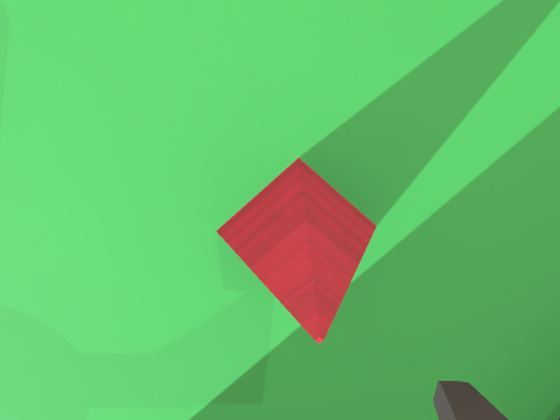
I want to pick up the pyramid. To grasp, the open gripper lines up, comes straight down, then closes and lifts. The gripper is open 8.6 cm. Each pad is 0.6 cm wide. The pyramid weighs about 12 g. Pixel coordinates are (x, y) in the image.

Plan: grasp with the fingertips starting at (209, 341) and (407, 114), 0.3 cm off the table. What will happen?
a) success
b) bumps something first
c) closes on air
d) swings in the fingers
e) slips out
a
